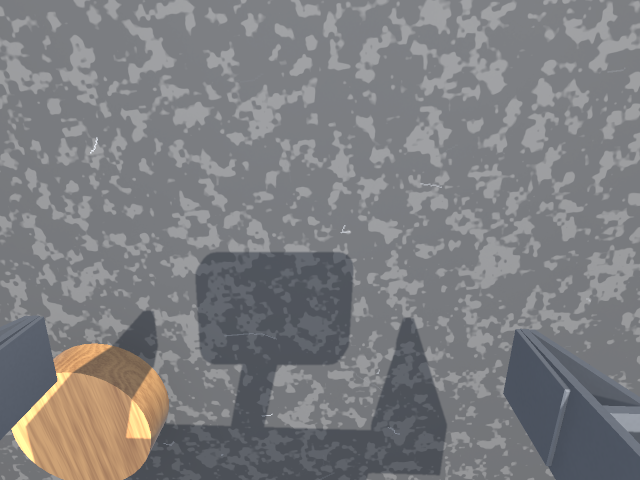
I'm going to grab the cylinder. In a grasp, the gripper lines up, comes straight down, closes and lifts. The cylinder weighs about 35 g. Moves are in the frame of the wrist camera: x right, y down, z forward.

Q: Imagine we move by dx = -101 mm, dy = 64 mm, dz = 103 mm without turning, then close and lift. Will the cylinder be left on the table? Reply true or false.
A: false
